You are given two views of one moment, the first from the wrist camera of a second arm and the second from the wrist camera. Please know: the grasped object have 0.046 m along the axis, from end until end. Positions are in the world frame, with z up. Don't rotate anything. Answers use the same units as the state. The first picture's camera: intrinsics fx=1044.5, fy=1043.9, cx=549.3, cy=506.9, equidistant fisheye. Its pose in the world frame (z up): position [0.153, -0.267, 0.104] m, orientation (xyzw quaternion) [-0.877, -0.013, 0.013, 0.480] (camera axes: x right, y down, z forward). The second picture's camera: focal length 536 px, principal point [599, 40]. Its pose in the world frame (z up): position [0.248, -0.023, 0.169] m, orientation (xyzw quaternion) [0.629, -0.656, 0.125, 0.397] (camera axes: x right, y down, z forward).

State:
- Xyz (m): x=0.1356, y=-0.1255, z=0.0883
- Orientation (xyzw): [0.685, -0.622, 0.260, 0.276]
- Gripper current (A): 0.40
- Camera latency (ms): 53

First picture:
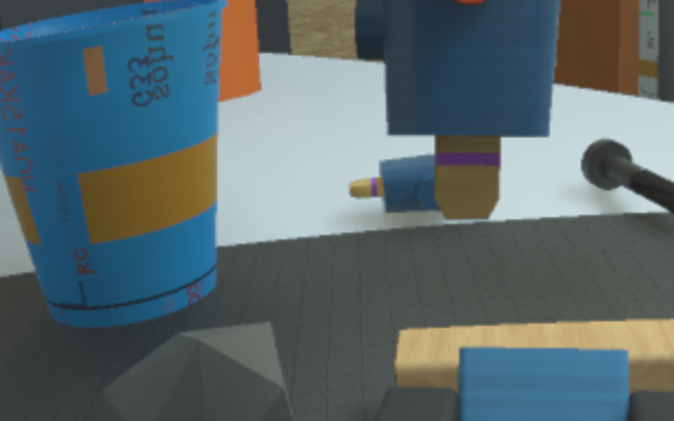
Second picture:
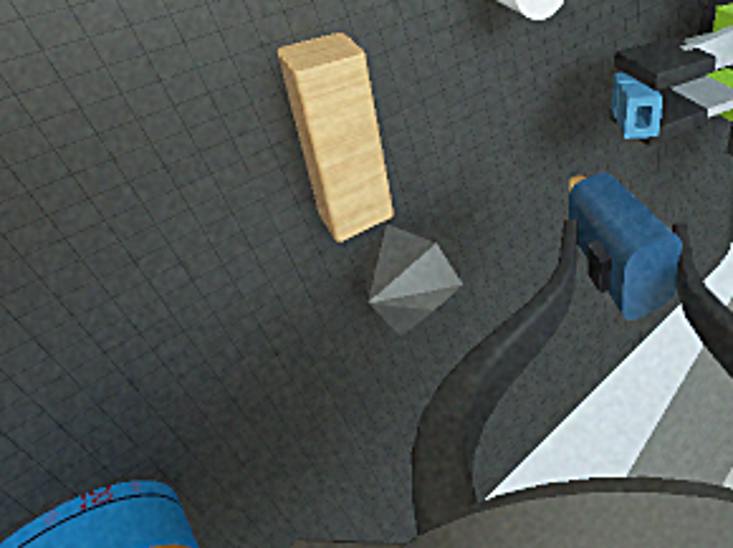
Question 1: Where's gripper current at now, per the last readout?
0.40 A
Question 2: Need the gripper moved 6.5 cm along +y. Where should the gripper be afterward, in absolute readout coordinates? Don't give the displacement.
x=0.1356, y=-0.0605, z=0.0883
